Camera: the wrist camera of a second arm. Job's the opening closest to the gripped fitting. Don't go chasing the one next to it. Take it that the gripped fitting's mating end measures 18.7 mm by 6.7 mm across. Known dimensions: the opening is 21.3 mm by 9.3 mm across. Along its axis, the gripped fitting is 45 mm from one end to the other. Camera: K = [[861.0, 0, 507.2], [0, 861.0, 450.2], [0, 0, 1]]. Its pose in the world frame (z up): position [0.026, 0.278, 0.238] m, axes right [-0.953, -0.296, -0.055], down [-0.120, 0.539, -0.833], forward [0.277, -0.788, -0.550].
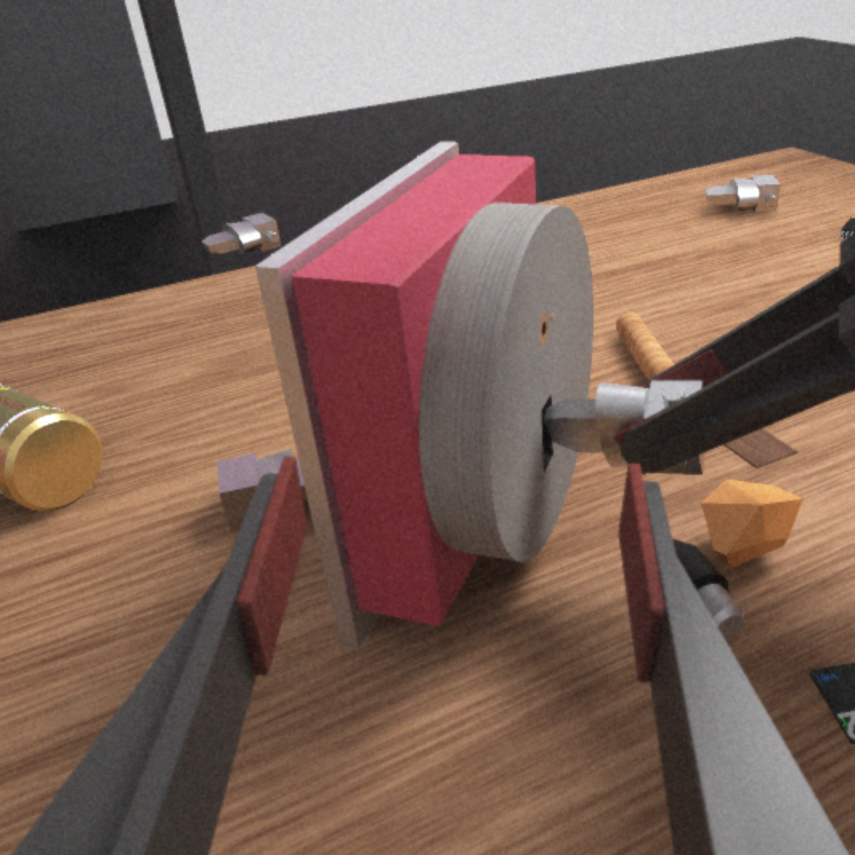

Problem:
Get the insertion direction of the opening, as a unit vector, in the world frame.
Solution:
[1.00, -0.03, 0.00]
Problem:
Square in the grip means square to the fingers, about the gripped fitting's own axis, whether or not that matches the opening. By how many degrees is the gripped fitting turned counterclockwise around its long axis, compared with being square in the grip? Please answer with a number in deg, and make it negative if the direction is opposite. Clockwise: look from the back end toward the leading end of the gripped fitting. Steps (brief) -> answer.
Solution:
Across its leading end, its midline runs from [548, 431] to [551, 419]
Square in the fingers, that would run from [547, 428] to [551, 421]
So it's rolled about 25° counterclockwise
Answer: 25
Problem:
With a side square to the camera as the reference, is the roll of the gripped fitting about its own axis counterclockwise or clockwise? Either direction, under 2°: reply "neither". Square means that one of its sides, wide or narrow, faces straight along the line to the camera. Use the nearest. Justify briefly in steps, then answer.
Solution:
Across its leading end, its midline runs from [548, 431] to [551, 419]
Square to the camera, that would run from [549, 432] to [549, 418]
So it's rolled about 33° clockwise
Answer: clockwise
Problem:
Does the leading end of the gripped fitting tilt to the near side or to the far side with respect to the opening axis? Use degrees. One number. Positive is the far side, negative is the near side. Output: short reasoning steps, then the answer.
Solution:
If it were straight, the gripped fitting would be seen about 75° from end-on
It's seen about 73° from end-on
Its back end leans 75 - 73 = 2° to the near side, so its leading end points to the far side
Answer: 2
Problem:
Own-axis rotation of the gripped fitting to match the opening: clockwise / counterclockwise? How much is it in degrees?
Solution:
25° clockwise
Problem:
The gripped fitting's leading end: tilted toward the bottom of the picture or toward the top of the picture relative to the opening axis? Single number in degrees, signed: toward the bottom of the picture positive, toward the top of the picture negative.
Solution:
6
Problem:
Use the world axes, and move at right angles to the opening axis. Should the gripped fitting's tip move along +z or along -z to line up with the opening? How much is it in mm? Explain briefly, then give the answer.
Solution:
Move toward the bottom of the picture ≈ 2.6 mm, along [0.01, 0.55, -0.84]
Move to the far side ≈ 1.8 mm, along [-0.02, -0.84, -0.55]
z: 2.6 × -0.84 + 1.8 × -0.55 = -3.2 mm
Answer: 3.2 mm -z
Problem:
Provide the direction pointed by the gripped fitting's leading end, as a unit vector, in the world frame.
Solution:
[0.99, -0.01, -0.11]
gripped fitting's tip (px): [549, 425]
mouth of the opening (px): [547, 433]
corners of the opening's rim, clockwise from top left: [550, 395], [552, 454], [544, 471], [541, 411]
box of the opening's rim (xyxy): [541, 395, 552, 471]
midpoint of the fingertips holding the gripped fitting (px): [636, 432]
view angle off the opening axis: 75°
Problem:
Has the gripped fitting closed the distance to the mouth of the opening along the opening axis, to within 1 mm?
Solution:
yes
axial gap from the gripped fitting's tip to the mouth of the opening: 0.8 mm
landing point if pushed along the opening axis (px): [547, 424]
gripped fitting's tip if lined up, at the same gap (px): [550, 434]
